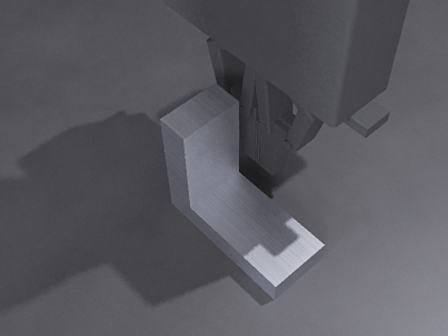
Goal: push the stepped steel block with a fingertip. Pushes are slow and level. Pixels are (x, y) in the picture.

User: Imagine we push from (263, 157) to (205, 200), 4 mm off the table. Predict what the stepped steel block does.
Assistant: It slides, and turns counterclockwise by about 20° (seen from above).
